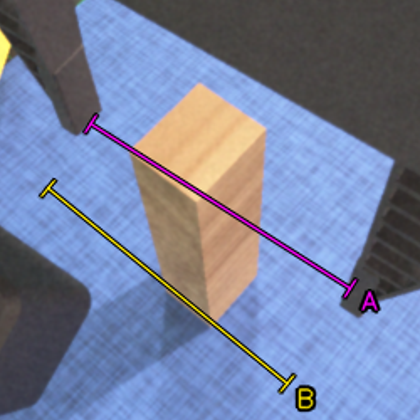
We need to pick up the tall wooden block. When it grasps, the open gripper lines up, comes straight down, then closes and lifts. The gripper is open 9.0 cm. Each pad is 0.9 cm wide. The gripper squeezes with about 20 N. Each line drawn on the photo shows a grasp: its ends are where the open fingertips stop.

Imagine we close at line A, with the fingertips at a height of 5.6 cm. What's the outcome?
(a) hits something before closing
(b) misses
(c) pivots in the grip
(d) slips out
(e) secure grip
e
